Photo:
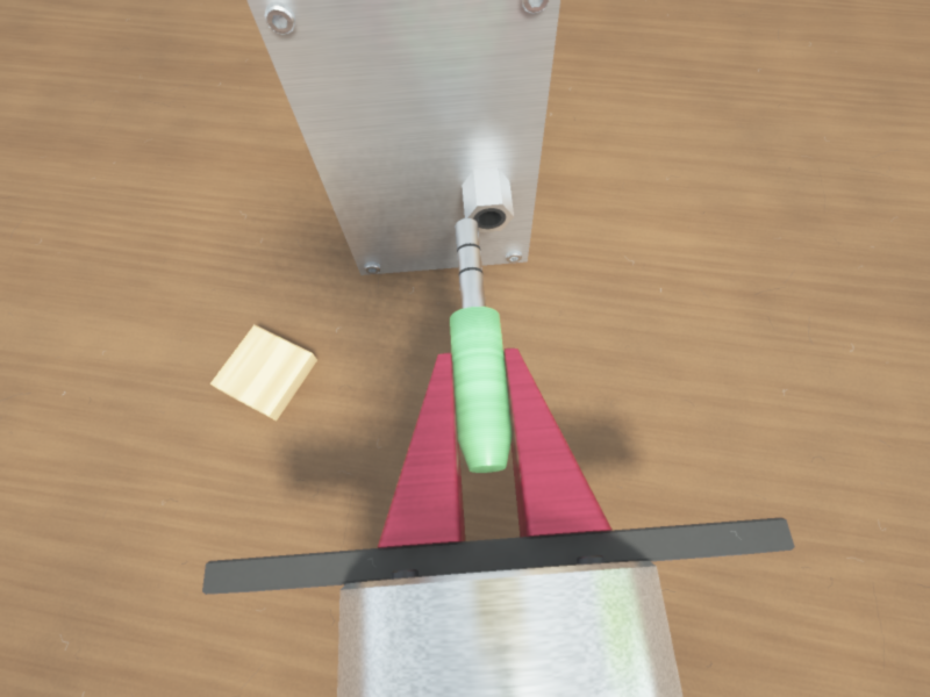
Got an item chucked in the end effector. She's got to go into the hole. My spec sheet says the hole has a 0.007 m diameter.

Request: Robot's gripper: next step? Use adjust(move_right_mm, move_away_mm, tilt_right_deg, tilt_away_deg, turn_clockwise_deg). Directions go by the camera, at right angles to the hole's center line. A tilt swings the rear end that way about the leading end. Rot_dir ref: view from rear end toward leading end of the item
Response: adjust(6.7, 6.9, 0, 0, 0)
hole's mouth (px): (489, 218)
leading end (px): (466, 223)
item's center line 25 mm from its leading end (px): (473, 301)
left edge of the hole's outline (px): (477, 220)
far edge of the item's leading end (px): (467, 228)
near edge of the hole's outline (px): (489, 211)
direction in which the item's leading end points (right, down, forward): [-0.07, -0.91, 0.41]
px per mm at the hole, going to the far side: 2.1

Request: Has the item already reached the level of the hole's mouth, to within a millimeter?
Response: no
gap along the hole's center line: 5.9 mm
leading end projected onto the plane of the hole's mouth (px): (464, 206)
